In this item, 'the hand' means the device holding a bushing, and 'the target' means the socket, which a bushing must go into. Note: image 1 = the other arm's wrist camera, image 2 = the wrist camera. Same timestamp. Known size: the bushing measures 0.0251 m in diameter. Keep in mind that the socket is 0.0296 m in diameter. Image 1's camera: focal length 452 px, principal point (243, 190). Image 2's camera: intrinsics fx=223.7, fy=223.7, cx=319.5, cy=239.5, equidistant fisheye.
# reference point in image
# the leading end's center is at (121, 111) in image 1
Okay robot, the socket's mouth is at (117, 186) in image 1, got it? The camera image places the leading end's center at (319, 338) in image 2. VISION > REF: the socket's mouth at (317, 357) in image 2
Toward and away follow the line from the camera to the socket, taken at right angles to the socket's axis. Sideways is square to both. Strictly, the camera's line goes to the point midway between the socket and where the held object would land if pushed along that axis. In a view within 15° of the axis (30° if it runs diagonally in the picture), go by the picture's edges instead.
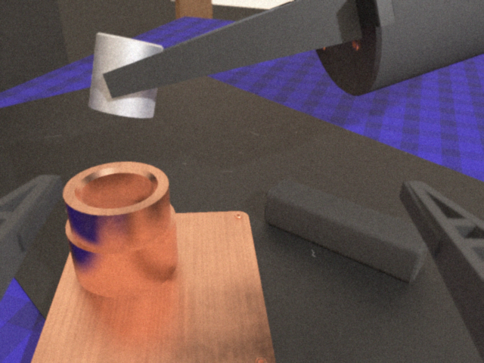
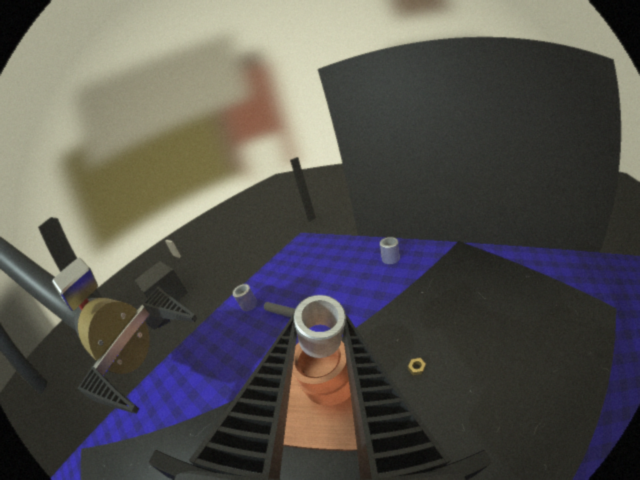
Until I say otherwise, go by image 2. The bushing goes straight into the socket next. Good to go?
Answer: No. Tilt the bushing's top 8° left and 18° farther from the camera, pivoting on its leading end. Shift the bushing 0.0070 m left and 0.0081 m farther from the camera. Then push it straight in.
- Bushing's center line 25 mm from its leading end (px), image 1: (129, 46)
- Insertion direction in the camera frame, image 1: [-0.02, 0.85, 0.53]
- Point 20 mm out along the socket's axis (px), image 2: (309, 341)
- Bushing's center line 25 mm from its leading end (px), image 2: (319, 318)
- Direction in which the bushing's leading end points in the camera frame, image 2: [0.00, 0.75, 0.66]
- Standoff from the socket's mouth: 0.0290 m
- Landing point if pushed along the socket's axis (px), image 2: (330, 361)
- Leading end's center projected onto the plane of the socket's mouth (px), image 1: (129, 173)
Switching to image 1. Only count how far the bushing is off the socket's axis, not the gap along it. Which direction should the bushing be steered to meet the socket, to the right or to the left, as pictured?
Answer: It should be steered to the left.
